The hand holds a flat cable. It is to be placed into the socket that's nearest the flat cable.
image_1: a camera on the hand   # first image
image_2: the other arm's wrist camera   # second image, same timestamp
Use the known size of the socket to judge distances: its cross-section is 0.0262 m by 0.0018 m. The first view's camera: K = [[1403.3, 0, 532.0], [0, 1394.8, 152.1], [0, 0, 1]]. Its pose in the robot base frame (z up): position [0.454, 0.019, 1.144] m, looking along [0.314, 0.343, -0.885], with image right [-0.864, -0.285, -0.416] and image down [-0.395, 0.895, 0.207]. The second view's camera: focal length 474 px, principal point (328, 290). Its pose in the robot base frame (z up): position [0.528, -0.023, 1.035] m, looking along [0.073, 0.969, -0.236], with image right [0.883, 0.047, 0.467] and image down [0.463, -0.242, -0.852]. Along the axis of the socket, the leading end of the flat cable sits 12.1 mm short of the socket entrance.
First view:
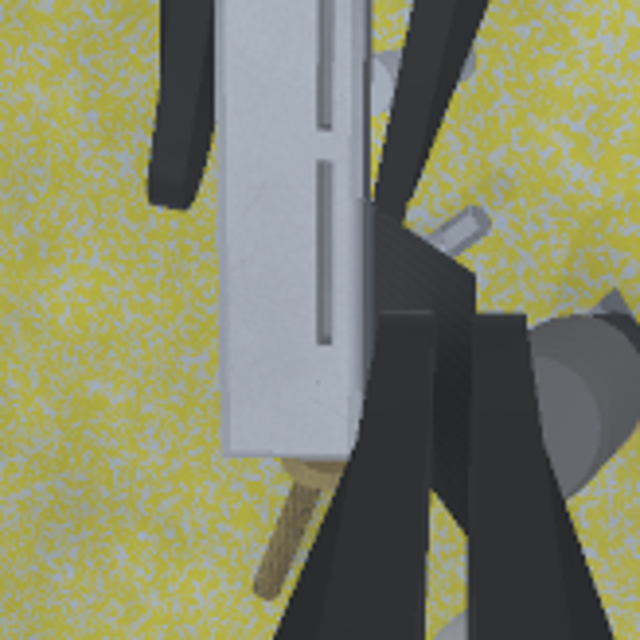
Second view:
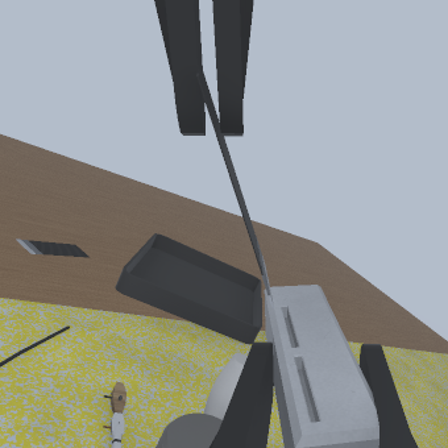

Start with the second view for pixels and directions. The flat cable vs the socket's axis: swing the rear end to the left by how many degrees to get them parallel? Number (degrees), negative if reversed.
-14
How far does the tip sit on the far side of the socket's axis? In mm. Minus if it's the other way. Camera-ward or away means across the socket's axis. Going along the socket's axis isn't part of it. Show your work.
The second view: tip at (268, 284), socket at (289, 324)
The first view: tip at (359, 293), socket at (324, 255)
Let g be the gap along the axis, d the offset away from the second view's camera, and s the offset to the right in the second view
s ≈ -5.7 mm
In the second view it looks 11.1 mm out along the axis: 0.89 g + 0.45 d + 0.01 s = 11.1
In the first view it looks 3.3 mm out along the axis: 0.31 g + 0.93 d + 0.19 s = 3.3
Solving: g = 12.2 mm, d = 0.6 mm
=> +0.6
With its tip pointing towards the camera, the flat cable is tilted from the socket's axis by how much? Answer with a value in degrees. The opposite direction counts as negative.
-9
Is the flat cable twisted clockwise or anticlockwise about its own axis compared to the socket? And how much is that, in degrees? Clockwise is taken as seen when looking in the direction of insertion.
0 degrees
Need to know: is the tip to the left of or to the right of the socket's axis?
left
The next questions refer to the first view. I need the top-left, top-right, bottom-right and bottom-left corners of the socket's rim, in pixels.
(318, 161), (331, 162), (331, 345), (318, 345)
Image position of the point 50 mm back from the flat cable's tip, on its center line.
(458, 394)
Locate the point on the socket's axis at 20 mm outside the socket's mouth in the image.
(308, 303)
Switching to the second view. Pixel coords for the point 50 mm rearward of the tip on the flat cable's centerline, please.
(207, 95)
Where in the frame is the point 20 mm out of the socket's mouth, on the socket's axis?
(288, 257)
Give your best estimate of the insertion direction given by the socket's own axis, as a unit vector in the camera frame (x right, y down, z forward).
[-0.02, 0.92, 0.38]
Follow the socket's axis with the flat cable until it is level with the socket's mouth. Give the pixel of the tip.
(269, 324)
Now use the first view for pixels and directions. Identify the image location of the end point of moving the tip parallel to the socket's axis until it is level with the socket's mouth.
(365, 264)
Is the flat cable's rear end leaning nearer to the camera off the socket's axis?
yes
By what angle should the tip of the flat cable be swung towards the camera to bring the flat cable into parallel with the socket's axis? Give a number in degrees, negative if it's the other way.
+11
